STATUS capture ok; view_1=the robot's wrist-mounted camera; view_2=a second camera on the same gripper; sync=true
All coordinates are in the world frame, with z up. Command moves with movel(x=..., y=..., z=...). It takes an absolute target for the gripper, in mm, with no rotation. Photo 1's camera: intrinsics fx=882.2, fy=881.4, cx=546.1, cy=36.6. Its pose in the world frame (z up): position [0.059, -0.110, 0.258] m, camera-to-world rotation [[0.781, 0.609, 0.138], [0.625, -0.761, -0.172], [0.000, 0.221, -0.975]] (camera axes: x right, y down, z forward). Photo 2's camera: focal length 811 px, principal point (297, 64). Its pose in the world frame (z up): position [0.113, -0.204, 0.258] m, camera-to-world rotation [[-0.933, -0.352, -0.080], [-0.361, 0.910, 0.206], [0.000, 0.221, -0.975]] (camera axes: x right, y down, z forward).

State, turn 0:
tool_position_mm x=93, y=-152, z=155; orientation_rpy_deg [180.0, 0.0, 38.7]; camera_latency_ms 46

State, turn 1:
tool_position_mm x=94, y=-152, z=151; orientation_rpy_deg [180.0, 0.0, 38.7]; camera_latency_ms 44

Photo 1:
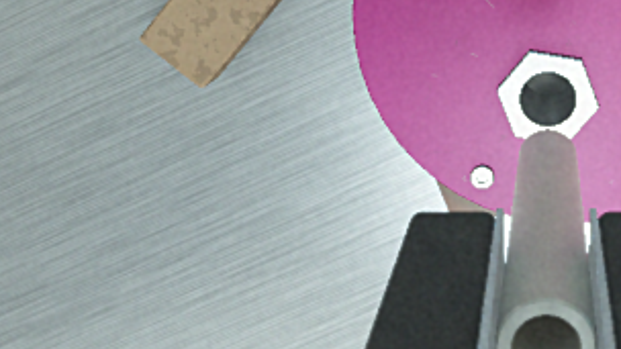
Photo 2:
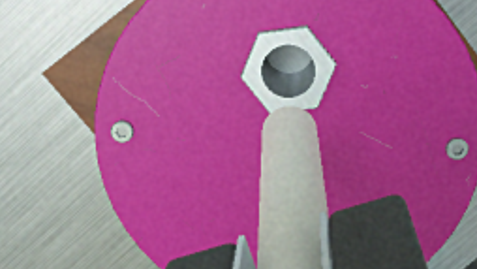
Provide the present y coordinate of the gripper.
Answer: -152 mm
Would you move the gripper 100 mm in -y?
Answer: movel(x=94, y=-252, z=151)
